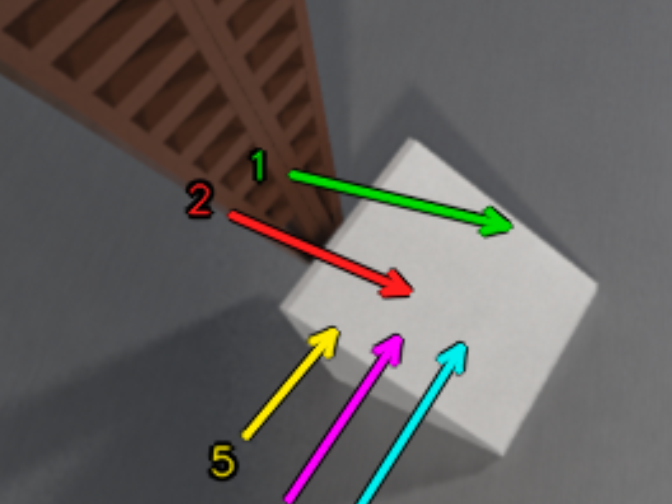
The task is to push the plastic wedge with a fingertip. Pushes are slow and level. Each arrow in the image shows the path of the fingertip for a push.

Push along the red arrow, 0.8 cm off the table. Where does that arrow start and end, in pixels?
From (232, 215) to (406, 291)

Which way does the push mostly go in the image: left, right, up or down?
right

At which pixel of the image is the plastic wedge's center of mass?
(436, 298)

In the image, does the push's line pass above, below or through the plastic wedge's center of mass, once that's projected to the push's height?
Through it

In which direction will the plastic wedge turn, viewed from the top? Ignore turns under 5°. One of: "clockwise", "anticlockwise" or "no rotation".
no rotation
